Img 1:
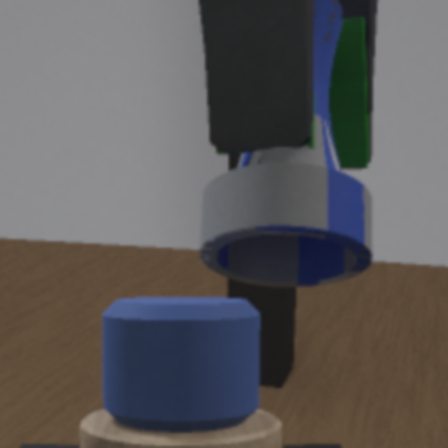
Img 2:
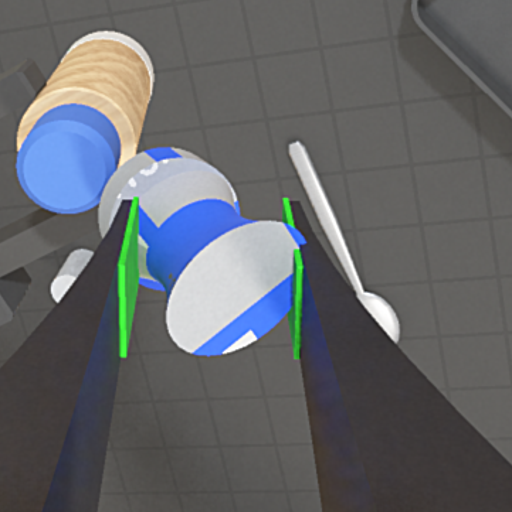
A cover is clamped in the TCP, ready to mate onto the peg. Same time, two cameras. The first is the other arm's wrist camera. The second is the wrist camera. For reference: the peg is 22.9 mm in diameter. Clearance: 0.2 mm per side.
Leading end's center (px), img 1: [285, 260]
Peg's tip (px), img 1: [180, 300]
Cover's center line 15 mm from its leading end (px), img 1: [287, 178]
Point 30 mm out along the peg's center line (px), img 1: [180, 95]
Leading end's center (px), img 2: [161, 210]
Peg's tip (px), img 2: [64, 170]
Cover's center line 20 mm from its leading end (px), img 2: [189, 237]
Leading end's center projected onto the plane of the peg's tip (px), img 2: [163, 200]
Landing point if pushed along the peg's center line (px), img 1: [285, 295]

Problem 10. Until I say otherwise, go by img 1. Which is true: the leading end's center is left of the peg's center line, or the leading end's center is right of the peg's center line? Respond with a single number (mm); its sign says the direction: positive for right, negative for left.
16

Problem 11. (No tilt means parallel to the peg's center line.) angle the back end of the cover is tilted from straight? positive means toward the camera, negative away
-20°

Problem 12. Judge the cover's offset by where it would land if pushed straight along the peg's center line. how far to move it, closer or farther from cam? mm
closer, 17 mm

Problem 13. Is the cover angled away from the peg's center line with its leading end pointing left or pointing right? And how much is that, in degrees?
2° left

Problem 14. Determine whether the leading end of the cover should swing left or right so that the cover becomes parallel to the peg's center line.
Right

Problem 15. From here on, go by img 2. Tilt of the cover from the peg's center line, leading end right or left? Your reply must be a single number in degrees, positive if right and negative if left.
-17

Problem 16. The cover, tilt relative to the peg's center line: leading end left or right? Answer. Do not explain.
Left
